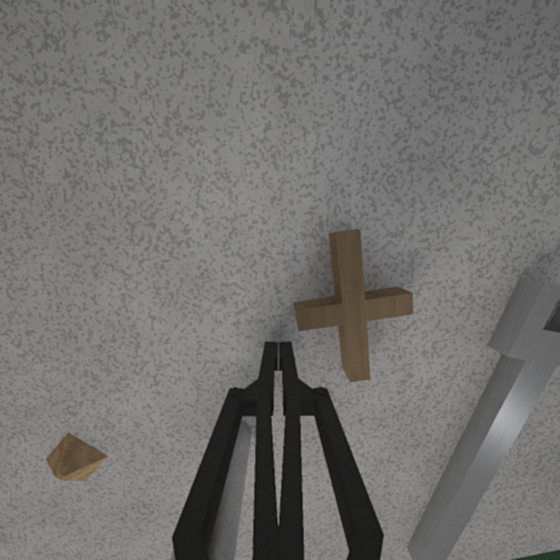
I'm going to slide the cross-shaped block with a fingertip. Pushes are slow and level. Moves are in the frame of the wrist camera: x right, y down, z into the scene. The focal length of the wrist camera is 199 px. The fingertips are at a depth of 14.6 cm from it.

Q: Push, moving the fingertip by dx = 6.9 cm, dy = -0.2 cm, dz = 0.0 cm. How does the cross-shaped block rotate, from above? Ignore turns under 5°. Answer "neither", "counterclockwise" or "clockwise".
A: counterclockwise
